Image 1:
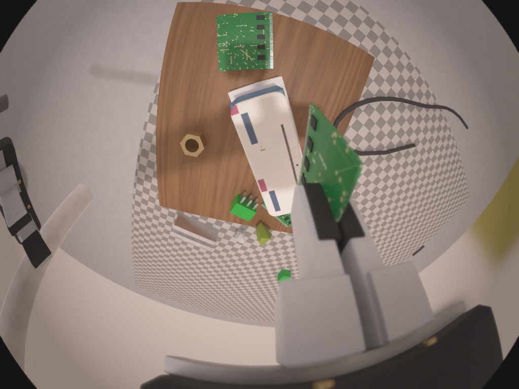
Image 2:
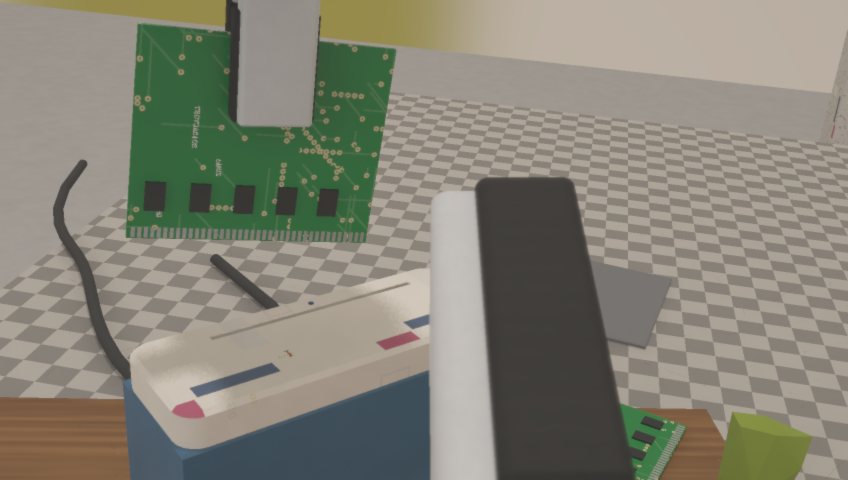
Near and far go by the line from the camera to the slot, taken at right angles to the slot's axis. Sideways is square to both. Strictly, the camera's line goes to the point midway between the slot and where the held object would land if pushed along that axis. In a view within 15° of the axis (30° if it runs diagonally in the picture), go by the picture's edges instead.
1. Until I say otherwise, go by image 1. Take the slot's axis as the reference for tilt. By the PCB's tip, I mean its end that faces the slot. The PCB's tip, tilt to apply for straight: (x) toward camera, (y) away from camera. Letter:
y
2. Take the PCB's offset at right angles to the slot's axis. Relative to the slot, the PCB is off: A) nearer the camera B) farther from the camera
A
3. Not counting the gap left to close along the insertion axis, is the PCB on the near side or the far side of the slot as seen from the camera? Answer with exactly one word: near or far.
near
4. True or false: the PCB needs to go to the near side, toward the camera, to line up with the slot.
False
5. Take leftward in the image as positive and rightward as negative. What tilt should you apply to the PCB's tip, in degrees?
3°
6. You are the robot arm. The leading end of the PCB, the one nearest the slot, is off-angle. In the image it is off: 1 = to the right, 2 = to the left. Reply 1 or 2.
1
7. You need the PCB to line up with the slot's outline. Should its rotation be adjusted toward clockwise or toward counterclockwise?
It should be adjusted toward counterclockwise.
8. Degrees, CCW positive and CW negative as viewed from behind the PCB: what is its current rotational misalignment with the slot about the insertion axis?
-18°
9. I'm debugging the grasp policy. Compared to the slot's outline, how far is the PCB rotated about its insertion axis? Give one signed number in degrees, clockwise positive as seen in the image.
18°
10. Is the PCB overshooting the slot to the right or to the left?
right
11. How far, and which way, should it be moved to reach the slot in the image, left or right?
10.8 mm left
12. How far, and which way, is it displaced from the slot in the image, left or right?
10.8 mm right
